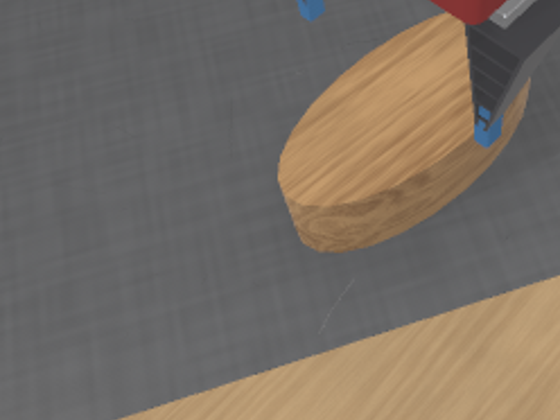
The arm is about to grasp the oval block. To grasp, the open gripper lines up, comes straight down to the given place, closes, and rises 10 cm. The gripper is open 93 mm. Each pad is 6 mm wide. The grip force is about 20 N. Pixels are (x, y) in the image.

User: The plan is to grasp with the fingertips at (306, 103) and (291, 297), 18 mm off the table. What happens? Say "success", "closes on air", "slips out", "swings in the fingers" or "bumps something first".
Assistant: slips out
